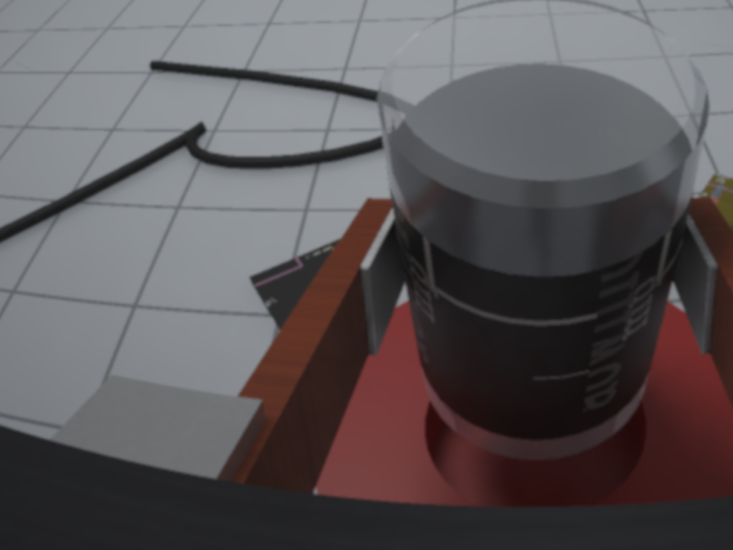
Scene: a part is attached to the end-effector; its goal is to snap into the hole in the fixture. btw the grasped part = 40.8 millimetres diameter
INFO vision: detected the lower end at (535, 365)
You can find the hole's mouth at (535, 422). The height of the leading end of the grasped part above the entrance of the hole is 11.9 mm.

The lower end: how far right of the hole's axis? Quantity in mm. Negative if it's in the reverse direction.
0.1
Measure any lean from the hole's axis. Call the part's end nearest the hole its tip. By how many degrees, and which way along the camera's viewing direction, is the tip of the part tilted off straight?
6° away from the camera
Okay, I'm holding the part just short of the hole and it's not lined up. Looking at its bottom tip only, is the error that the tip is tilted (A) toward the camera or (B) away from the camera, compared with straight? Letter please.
B
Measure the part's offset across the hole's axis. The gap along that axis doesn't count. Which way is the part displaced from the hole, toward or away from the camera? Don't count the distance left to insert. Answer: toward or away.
away
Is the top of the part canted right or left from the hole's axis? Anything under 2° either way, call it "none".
none
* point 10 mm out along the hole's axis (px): (535, 393)
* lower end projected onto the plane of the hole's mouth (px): (535, 400)
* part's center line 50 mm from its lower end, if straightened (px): (533, 149)
